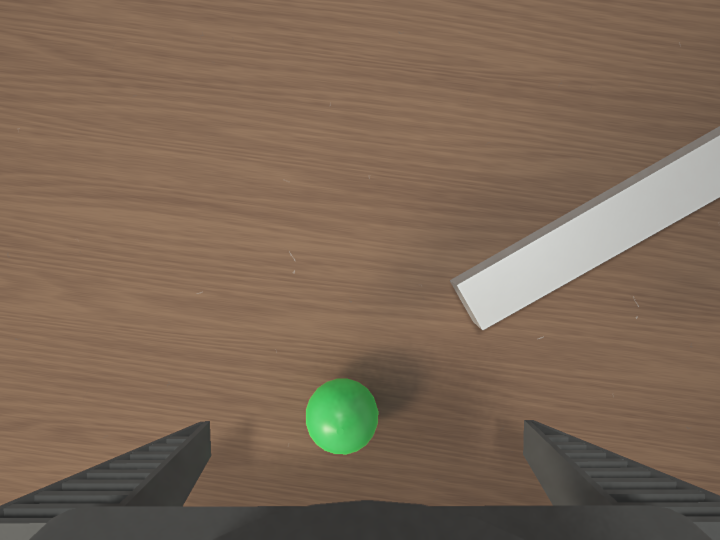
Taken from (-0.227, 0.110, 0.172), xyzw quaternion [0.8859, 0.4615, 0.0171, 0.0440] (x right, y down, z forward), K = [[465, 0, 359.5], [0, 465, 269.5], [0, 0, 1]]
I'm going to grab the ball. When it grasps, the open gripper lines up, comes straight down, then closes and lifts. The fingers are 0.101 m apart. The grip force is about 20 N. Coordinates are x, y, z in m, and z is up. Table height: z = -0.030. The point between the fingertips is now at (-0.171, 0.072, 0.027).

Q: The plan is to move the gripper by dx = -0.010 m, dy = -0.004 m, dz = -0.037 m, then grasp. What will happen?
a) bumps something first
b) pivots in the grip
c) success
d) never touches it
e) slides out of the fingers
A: e

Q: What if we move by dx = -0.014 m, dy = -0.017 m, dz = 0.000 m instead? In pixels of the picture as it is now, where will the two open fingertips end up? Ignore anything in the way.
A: (143, 431) and (455, 430)

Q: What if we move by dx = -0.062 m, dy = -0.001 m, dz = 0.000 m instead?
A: (91, 284) and (412, 282)
